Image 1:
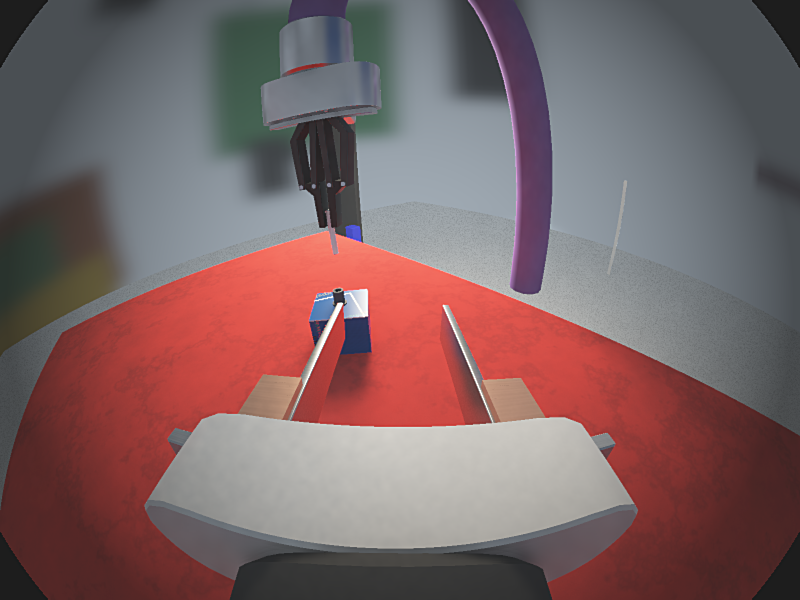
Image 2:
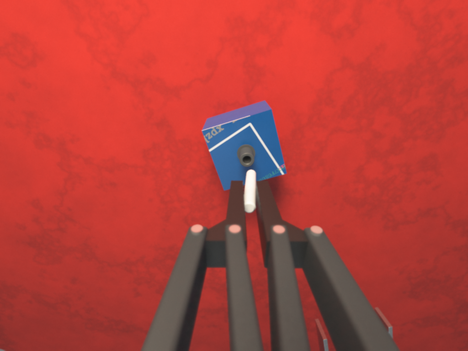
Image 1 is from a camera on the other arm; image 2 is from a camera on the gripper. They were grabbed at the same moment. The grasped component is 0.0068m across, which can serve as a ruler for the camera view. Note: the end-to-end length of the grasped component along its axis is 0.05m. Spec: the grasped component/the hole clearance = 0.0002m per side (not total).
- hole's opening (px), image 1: (337, 290)
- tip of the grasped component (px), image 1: (335, 254)
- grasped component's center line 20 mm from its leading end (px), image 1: (332, 236)
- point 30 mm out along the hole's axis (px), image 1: (334, 265)
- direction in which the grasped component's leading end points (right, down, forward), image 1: [0.11, 0.91, 0.40]
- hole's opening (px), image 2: (247, 160)
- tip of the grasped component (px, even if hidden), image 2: (251, 173)
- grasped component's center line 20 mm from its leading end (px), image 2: (250, 185)
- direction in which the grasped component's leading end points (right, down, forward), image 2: [0.09, -0.37, 0.93]
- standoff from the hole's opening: 41 mm
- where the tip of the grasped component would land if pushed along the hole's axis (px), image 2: (248, 153)
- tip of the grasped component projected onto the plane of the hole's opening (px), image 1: (340, 287)

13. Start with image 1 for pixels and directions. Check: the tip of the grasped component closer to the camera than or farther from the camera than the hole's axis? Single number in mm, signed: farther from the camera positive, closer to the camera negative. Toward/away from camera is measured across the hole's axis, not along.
5

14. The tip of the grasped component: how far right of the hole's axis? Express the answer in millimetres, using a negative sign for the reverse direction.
3

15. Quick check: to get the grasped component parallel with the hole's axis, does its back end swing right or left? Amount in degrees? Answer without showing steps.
3° right

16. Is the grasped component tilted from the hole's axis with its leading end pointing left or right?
right

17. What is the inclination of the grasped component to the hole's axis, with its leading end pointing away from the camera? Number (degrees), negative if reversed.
-6

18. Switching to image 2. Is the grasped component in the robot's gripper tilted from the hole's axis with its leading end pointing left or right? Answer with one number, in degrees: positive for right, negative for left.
5

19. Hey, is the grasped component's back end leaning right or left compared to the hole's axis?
left
